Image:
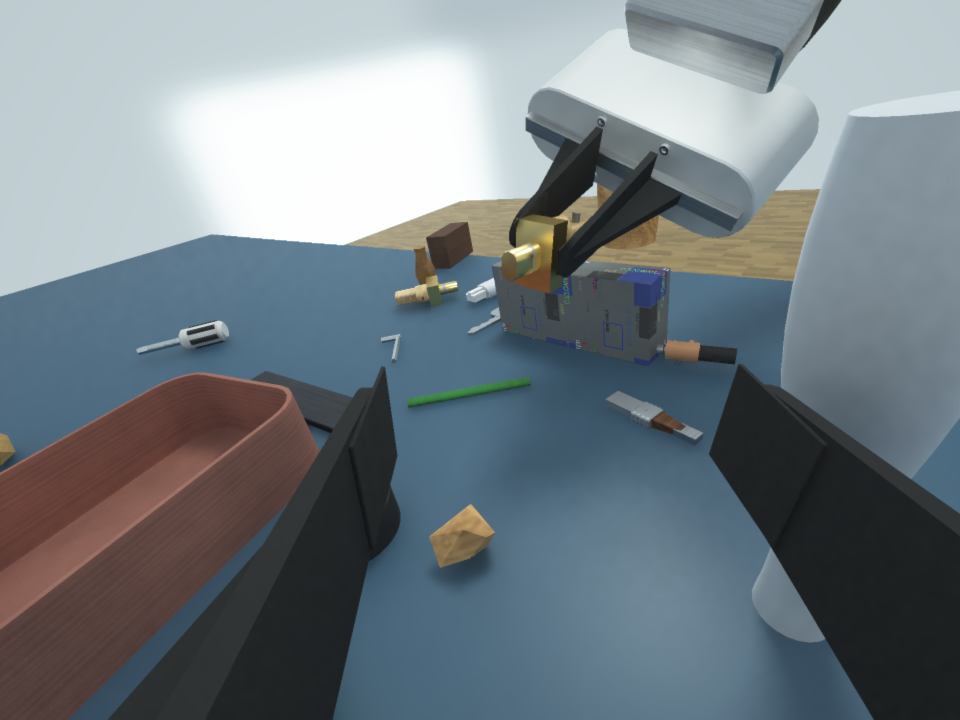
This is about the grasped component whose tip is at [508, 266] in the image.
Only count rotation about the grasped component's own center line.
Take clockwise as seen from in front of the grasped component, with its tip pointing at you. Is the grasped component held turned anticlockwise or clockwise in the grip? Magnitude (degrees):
18° anticlockwise

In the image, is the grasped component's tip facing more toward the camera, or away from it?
toward

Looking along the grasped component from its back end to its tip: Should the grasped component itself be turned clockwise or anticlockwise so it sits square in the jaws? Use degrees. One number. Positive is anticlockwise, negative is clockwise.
18

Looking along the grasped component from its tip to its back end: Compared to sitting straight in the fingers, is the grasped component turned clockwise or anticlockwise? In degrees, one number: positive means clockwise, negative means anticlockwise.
-18
